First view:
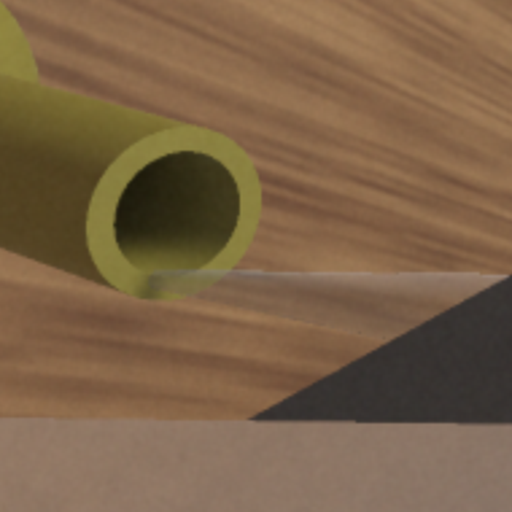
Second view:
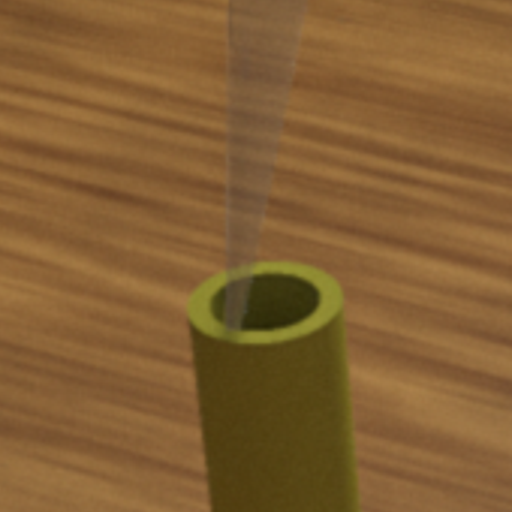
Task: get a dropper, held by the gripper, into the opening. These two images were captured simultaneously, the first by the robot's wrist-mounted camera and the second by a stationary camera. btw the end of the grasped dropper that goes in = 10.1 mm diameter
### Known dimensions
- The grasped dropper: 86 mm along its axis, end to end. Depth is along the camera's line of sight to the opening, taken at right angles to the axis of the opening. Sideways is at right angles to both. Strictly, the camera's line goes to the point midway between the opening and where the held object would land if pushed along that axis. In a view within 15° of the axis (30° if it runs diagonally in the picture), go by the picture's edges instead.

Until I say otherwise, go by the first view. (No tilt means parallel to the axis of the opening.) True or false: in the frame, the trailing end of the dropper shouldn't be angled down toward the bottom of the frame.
False
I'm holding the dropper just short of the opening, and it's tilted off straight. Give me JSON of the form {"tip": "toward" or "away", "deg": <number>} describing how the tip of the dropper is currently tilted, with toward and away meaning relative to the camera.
{"tip": "toward", "deg": 6}
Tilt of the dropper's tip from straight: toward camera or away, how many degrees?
Toward, 6°
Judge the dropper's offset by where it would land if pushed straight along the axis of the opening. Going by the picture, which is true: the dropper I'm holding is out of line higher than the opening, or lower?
lower
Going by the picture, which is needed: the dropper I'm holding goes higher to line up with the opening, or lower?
higher
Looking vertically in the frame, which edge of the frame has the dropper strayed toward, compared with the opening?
The bottom edge
